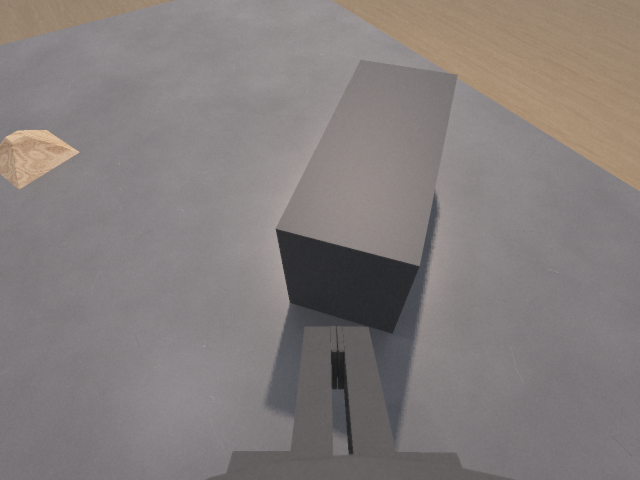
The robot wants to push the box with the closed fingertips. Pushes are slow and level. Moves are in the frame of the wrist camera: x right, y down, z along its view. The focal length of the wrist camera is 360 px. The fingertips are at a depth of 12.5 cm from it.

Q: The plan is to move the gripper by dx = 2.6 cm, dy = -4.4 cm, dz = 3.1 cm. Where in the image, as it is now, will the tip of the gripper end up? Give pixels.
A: (394, 221)

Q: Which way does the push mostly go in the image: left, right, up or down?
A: up

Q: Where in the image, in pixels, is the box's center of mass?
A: (375, 186)

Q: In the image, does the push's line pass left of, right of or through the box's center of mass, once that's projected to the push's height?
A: Right of it

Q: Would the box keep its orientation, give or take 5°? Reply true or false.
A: false
